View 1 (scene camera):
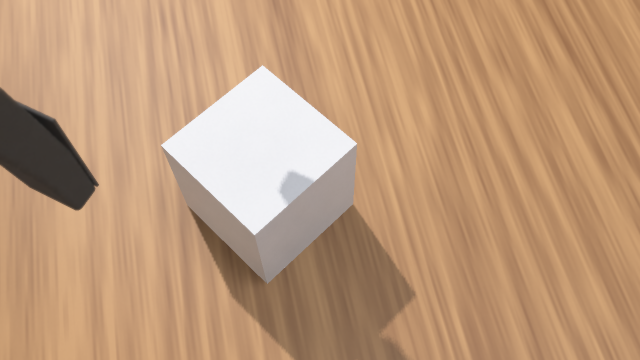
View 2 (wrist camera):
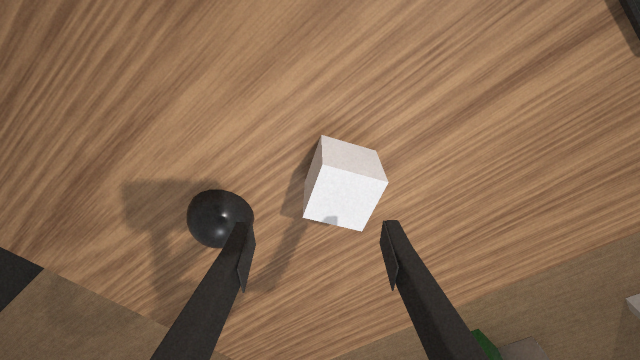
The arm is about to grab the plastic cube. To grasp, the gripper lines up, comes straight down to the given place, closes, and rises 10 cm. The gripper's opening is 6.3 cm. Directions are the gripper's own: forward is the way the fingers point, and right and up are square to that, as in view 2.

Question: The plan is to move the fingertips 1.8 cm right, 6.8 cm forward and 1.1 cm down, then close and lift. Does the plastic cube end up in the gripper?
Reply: Yes

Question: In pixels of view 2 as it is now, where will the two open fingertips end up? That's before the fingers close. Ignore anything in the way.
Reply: [298, 177] and [385, 176]

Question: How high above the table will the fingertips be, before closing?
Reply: 2.5 cm

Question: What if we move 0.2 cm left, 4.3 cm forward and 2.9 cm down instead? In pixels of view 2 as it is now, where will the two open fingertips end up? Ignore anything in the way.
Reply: [268, 220] and [361, 219]

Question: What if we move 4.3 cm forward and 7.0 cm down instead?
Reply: [276, 261] and [359, 260]

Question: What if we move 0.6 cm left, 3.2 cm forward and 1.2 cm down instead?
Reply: [256, 211] and [358, 210]
